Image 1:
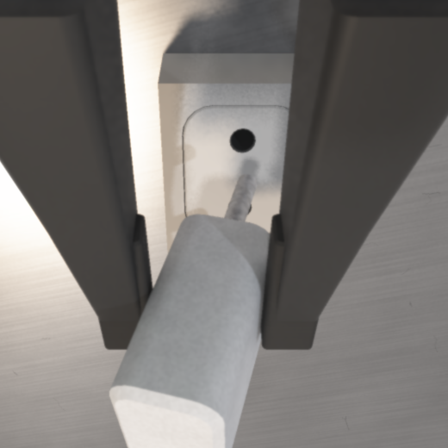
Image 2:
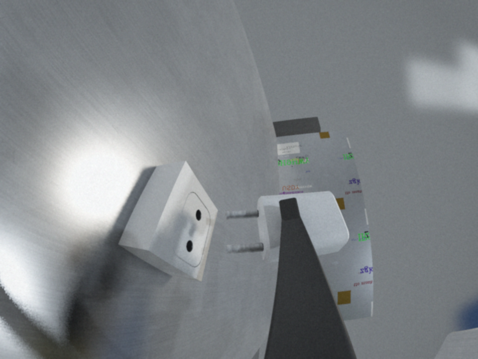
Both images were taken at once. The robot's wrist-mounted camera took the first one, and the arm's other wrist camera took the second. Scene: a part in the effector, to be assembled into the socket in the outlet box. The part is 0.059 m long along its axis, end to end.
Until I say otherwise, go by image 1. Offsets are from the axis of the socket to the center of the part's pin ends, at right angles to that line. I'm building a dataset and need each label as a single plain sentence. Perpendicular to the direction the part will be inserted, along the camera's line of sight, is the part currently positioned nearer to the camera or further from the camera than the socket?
It is positioned nearer to the camera.
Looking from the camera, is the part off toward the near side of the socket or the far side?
Near side
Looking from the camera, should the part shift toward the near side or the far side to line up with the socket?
Far side
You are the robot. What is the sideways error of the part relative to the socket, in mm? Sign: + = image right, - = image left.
+0.6 mm
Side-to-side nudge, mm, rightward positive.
-0.6 mm
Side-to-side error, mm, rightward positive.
0.6 mm
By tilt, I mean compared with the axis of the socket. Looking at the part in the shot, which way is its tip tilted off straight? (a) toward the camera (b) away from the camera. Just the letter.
a
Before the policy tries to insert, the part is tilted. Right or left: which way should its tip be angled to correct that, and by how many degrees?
Left, 17 degrees
